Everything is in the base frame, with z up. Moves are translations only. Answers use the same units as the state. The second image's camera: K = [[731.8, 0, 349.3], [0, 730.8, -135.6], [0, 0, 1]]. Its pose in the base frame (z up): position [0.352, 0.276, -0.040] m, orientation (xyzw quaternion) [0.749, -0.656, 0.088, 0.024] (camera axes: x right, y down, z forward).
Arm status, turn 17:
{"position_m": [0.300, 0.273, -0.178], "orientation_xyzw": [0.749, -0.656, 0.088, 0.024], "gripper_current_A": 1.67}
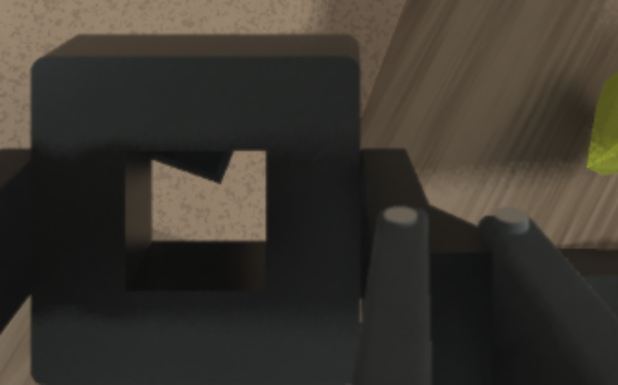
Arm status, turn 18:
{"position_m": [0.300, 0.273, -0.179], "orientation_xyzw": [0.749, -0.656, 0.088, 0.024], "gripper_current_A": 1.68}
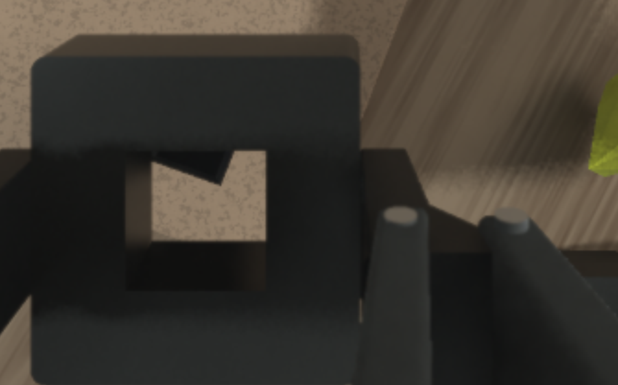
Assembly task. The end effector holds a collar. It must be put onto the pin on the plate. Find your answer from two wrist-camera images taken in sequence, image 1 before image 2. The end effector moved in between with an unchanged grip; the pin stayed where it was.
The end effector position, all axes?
[0.300, 0.273, -0.179]

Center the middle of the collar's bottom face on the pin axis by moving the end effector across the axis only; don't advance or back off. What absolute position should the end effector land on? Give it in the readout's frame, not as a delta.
[0.305, 0.277, -0.179]

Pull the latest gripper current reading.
1.68 A

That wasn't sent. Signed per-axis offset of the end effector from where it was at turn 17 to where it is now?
[0.000, 0.000, -0.001]
